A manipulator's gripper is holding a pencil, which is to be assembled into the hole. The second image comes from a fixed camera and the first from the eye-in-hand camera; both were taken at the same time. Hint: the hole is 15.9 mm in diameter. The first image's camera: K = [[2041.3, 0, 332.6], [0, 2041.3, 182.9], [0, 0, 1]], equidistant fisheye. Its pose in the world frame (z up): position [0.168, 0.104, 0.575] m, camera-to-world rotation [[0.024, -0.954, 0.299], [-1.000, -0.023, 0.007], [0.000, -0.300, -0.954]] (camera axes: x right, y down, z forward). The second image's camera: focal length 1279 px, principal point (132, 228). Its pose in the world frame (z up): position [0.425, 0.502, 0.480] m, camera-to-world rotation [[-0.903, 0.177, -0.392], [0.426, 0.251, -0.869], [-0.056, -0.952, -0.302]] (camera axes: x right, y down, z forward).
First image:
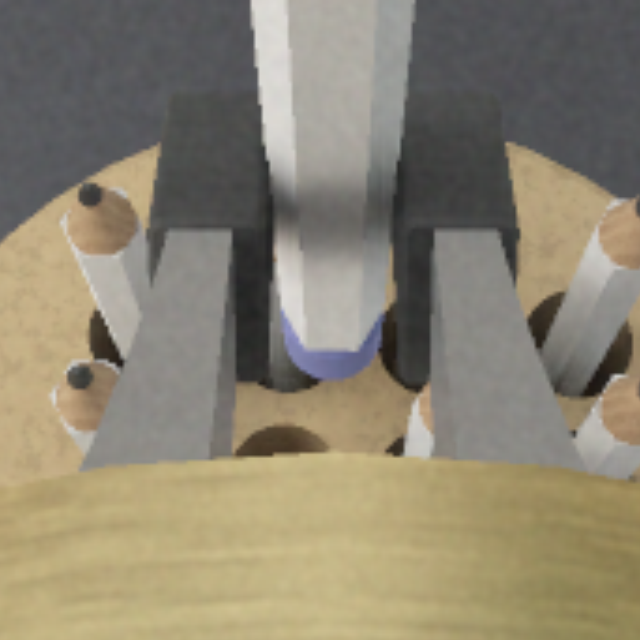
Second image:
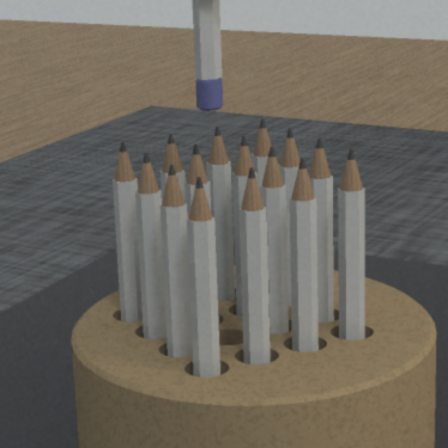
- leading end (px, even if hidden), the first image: (332, 335)
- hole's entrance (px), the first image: (284, 480)
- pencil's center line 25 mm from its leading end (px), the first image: (332, 268)
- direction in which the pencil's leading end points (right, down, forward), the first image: [0.00, 0.30, 0.95]
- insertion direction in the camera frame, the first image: [0.00, 0.30, 0.95]
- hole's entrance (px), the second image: (228, 337)
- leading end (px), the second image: (209, 108)
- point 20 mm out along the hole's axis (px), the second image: (227, 287)
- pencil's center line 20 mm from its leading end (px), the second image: (207, 53)
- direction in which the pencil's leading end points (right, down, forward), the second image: [0.06, 0.95, 0.30]
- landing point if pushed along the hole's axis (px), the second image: (218, 331)
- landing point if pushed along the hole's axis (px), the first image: (332, 476)

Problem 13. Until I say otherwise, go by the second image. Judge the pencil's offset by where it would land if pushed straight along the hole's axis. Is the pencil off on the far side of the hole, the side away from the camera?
Yes

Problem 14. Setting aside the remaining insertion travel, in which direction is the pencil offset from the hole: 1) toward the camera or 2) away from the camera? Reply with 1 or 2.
2

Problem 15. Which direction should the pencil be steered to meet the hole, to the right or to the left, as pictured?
It should be steered to the right.

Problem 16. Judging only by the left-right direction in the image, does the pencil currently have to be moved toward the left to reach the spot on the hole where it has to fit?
No

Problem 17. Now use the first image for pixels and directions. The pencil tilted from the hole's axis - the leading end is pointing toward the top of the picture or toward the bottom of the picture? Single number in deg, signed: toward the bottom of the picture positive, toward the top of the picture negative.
0
